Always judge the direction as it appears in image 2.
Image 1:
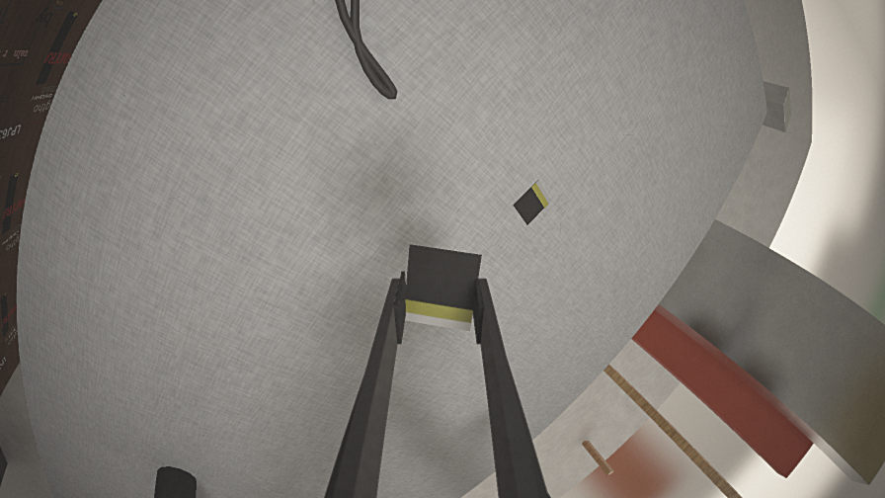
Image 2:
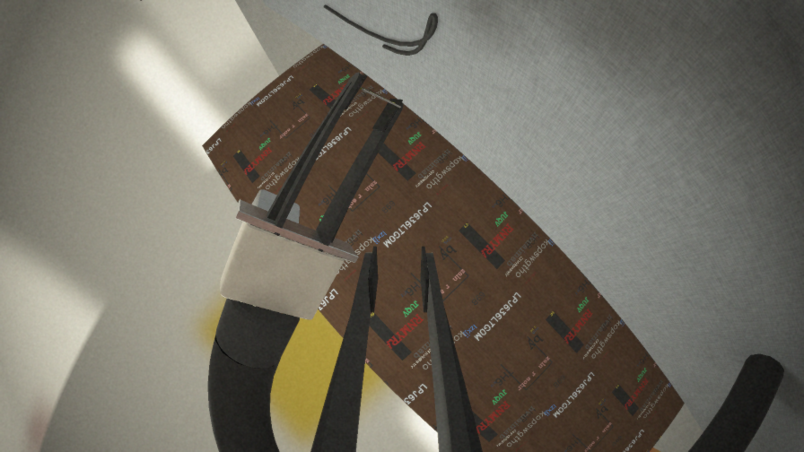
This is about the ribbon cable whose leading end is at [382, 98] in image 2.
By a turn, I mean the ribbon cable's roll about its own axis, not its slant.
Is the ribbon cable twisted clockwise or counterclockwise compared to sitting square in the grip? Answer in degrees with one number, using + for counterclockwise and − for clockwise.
+8
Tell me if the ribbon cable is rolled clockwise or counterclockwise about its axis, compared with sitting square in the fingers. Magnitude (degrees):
counterclockwise, 8 deg
